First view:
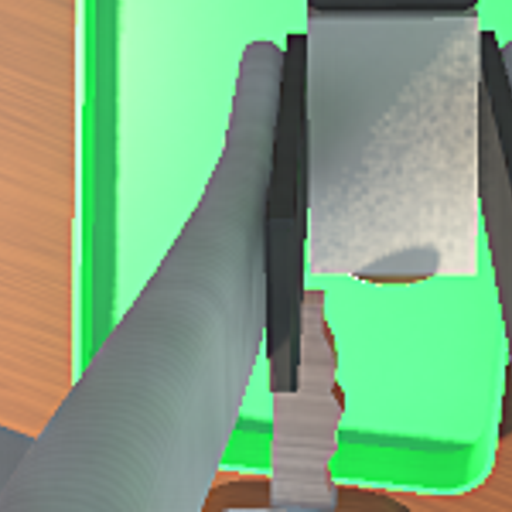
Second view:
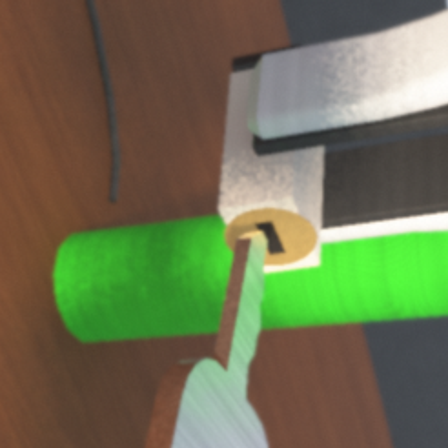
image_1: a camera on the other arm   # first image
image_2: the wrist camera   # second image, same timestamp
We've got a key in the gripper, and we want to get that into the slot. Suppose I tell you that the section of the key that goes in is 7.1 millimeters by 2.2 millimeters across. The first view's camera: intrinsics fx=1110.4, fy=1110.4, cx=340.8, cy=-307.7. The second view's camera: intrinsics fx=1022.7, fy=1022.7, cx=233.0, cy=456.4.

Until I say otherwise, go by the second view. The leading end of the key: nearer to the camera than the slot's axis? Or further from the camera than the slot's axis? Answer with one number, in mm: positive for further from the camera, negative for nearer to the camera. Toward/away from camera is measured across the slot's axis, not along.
-7.3
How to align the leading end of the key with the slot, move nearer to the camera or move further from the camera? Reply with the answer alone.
further
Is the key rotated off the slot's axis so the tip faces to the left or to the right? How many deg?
right, 5 degrees
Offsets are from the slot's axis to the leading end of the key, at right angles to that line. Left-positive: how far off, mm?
1.9 mm
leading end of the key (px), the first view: (313, 297)
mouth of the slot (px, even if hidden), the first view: (390, 239)
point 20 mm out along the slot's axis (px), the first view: (391, 425)
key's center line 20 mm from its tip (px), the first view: (308, 466)
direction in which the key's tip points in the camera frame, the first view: [0.03, -0.97, -0.22]
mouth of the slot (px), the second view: (270, 238)
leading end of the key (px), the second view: (257, 237)
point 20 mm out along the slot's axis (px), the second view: (263, 360)
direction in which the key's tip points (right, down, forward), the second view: [0.15, -0.89, 0.43]
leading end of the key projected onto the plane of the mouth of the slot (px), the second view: (259, 203)
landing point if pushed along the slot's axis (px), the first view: (312, 243)
